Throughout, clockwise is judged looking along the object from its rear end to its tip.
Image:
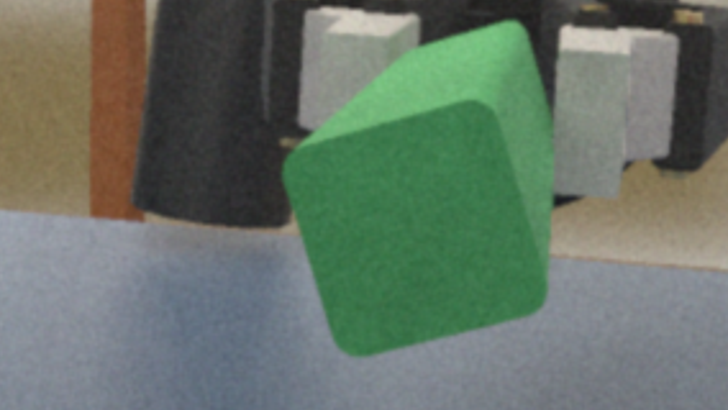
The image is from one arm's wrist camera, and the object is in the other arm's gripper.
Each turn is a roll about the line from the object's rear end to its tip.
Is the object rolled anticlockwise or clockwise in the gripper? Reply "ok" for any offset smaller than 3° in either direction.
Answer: Clockwise

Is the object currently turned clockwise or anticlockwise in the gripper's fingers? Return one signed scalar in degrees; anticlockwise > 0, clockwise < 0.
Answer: -21
